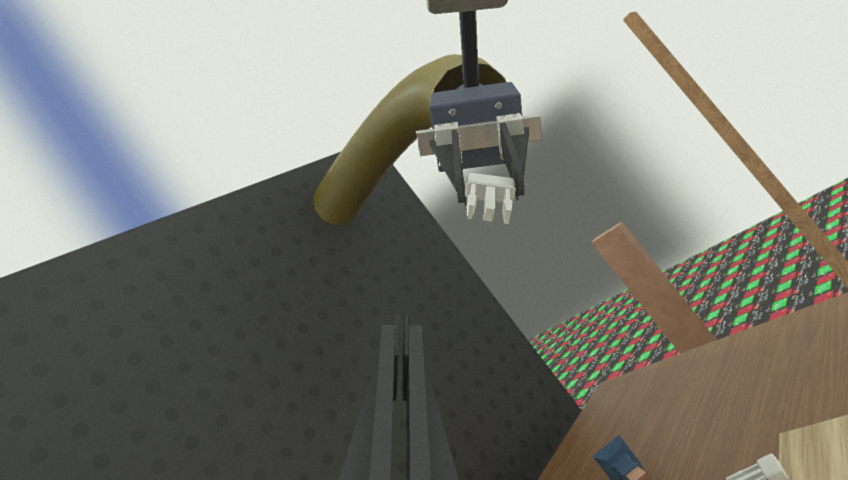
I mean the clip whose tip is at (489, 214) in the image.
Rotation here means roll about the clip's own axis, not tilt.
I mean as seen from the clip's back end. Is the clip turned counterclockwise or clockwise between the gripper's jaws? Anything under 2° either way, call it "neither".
counterclockwise
